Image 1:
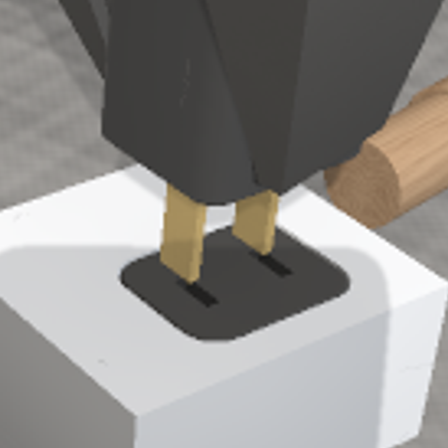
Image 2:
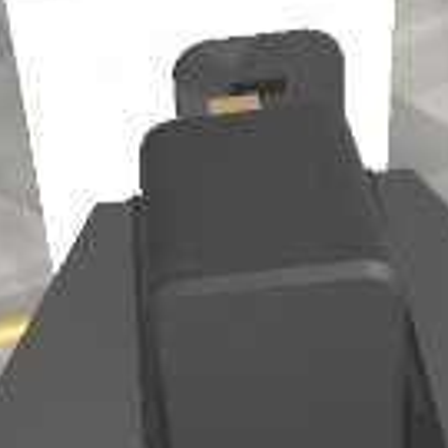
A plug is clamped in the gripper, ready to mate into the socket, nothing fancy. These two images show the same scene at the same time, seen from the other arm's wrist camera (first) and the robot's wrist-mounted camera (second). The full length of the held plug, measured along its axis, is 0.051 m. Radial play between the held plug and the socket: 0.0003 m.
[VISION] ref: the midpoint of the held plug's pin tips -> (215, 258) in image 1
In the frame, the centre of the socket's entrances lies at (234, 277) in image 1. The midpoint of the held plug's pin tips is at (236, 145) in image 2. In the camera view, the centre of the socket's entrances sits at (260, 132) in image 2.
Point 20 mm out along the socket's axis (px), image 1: (249, 144)
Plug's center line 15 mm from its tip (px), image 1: (227, 159)
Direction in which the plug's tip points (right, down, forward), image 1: [-0.03, 0.78, 0.62]
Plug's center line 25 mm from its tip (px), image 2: (254, 247)
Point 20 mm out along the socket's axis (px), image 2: (276, 212)
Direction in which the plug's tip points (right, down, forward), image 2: [0.02, -0.61, 0.79]
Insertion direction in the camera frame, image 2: [0.02, -0.62, 0.78]
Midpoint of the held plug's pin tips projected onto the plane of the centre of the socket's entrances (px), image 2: (235, 139)
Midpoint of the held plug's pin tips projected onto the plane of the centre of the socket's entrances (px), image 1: (214, 267)
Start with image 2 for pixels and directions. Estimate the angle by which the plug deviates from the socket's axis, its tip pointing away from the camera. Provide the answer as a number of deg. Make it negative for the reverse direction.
1
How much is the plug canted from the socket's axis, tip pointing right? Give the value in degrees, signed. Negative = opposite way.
0
